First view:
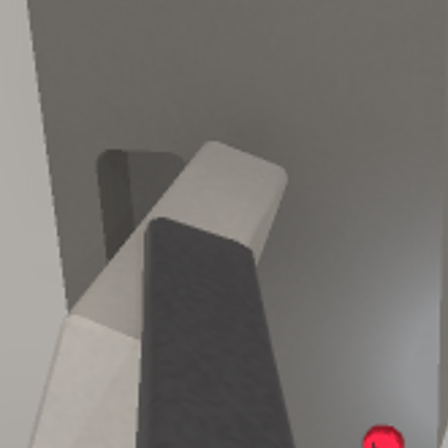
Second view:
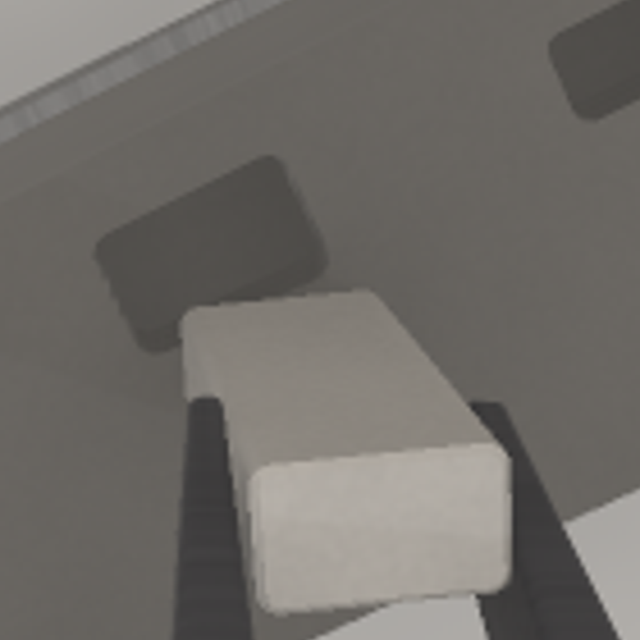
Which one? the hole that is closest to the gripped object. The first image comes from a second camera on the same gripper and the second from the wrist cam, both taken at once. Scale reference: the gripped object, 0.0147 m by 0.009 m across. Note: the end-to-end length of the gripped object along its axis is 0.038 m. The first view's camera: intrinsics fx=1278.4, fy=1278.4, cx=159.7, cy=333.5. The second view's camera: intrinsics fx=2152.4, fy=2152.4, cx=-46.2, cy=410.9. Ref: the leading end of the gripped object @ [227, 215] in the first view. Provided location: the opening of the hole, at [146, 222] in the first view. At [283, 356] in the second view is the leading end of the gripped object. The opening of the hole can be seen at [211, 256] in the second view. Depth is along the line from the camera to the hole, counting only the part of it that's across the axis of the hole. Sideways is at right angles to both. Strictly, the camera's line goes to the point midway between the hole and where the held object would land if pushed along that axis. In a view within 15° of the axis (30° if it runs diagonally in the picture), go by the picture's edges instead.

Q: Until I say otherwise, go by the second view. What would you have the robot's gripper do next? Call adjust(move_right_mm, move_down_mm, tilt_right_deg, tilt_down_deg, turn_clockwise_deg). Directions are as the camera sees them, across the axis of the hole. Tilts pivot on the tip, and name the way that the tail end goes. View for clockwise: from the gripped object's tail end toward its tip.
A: adjust(-5.4, -7.4, -1, -2, -21)

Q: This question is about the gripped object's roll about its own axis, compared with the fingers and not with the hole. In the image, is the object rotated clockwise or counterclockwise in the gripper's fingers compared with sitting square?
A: counterclockwise
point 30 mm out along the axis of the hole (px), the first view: [20, 362]
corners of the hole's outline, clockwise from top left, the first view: [94, 148], [185, 153], [196, 293], [109, 285]
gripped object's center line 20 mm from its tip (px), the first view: [167, 305]
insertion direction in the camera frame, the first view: [0.35, -0.46, 0.82]
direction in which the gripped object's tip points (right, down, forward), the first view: [0.31, -0.47, 0.83]
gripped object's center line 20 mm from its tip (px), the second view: [329, 437]
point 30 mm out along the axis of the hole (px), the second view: [262, 346]
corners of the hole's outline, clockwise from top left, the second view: [85, 243], [280, 147], [337, 268], [144, 362]
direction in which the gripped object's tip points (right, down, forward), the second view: [0.00, -0.28, 0.96]
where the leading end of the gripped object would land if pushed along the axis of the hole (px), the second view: [282, 355]
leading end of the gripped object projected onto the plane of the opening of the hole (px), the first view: [228, 214]

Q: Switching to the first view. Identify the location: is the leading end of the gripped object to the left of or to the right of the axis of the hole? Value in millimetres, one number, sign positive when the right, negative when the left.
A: 5.9

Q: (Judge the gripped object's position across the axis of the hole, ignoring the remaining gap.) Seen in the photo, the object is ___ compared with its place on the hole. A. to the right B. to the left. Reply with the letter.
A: A
